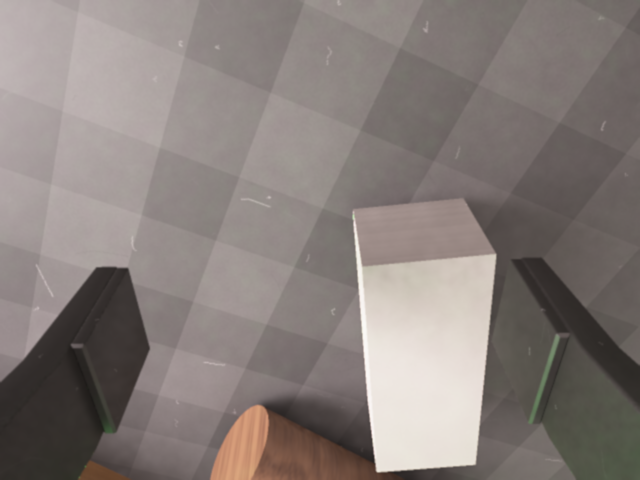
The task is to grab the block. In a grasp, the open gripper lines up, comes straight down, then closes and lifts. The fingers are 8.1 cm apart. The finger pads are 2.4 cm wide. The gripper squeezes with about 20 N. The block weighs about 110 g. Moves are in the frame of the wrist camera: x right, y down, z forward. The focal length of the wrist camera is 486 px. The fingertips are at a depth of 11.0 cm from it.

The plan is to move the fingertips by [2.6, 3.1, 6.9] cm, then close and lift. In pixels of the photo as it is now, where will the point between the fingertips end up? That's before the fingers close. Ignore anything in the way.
[390, 364]

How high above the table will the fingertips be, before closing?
1.6 cm

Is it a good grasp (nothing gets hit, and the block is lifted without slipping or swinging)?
Yes

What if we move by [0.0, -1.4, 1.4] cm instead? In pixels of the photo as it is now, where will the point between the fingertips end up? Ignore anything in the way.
[320, 243]

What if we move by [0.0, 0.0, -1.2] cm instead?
[320, 313]

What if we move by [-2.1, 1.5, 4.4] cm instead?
[254, 335]

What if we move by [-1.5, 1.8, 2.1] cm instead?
[263, 363]
